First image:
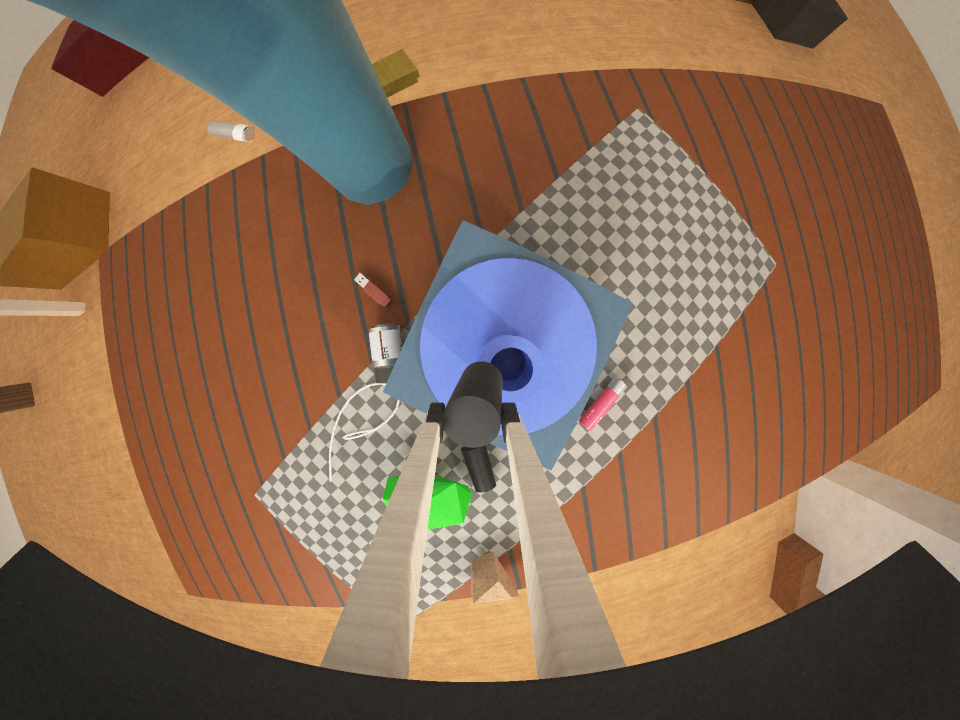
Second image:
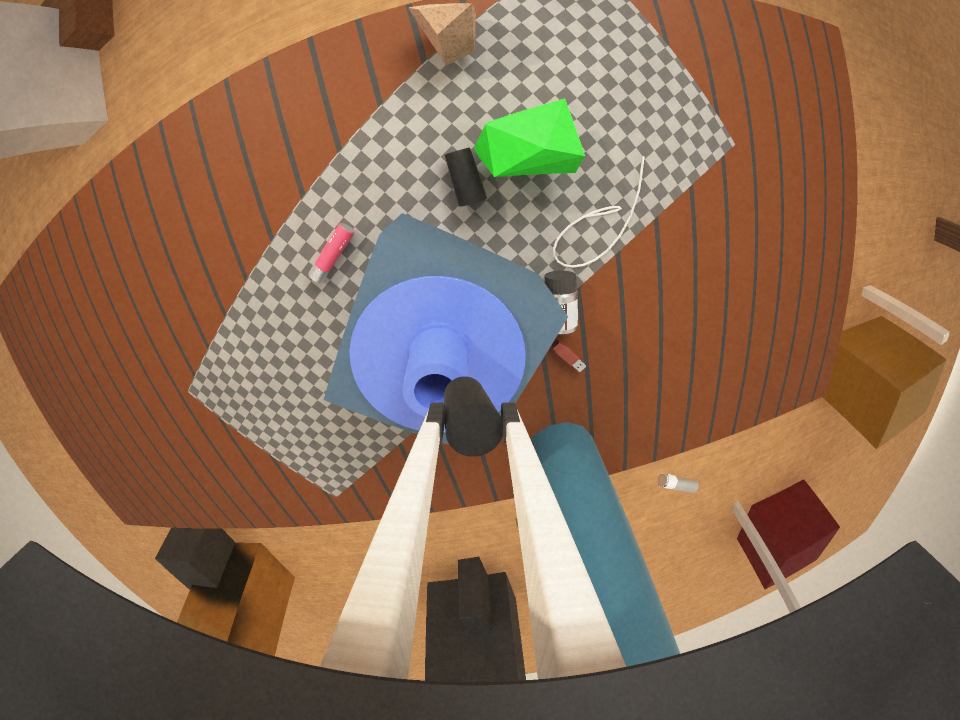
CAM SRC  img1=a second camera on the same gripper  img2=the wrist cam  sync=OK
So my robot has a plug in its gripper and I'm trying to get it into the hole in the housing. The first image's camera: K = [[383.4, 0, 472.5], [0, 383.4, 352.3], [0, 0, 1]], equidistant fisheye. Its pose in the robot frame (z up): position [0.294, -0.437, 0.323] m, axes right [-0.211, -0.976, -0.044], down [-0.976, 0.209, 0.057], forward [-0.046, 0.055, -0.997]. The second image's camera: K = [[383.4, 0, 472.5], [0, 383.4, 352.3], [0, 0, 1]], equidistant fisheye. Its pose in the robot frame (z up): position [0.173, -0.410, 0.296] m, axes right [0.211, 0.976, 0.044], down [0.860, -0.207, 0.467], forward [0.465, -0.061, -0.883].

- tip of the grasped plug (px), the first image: (481, 380)
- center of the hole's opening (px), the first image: (511, 369)
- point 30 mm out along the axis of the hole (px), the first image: (515, 377)
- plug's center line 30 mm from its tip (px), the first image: (474, 410)
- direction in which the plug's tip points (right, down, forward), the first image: [0.12, -0.32, 0.94]
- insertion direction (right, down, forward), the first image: [0.04, -0.06, 1.00]
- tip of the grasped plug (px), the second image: (464, 395)
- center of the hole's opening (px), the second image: (435, 392)
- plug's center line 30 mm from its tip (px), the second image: (471, 420)
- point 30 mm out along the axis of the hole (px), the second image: (432, 431)
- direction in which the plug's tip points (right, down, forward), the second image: [-0.12, -0.22, 0.97]
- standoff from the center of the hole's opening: 0.99 cm
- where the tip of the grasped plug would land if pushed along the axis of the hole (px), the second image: (463, 384)
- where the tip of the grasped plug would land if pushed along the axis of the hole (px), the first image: (482, 378)
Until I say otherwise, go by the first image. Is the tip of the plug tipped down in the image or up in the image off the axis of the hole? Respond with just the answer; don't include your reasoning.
up
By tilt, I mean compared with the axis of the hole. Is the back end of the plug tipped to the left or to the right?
left
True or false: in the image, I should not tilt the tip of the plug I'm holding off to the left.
False
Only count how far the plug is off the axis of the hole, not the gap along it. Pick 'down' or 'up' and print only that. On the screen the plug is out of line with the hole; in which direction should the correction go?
up
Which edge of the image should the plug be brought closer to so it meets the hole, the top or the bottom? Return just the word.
top
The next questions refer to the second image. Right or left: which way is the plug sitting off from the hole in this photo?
right
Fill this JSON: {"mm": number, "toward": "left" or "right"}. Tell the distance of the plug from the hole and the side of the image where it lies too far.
{"mm": 13.7, "toward": "right"}
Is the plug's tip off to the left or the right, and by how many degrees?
The left, 4°
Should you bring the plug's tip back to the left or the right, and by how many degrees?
The right, 4°
